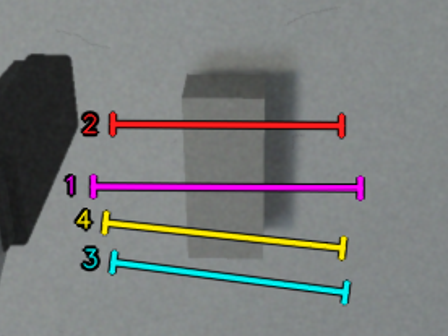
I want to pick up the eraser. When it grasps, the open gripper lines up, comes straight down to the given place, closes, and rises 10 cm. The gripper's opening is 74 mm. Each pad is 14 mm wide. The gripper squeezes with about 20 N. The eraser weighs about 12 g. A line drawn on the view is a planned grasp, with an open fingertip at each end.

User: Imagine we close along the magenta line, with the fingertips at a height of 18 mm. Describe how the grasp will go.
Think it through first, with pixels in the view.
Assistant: Open fingertips: (93, 186) and (360, 188)
Way in: clear.
Between the pads: nothing. They close 5 mm short of it.
Answer: The fingers miss it, and close on air.
